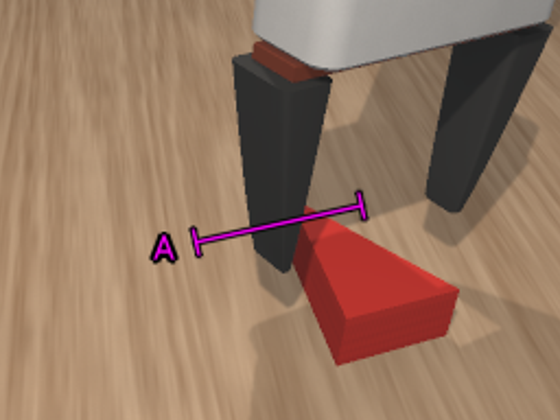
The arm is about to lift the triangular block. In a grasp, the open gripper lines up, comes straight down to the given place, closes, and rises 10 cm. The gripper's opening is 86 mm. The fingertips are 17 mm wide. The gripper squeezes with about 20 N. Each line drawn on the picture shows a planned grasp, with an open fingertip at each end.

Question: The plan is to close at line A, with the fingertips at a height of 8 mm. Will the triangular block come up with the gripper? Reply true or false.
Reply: true
